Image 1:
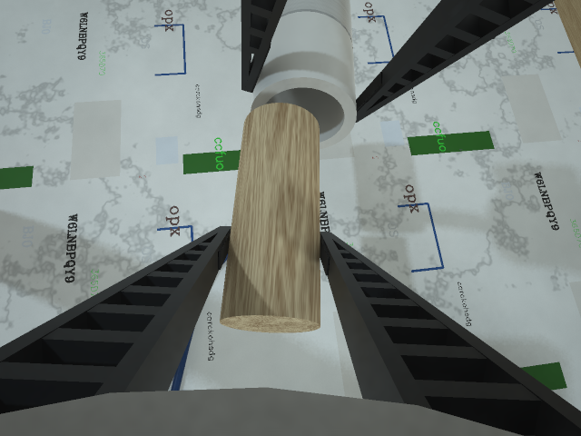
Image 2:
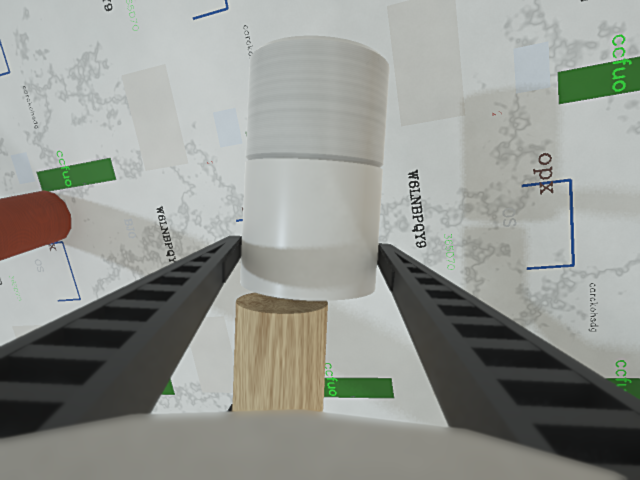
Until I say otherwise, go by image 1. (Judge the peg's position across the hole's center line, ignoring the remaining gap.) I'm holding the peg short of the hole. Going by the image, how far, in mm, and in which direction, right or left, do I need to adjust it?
8.8 mm, right
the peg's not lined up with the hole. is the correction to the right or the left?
to the right
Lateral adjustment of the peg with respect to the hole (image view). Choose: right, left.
Right
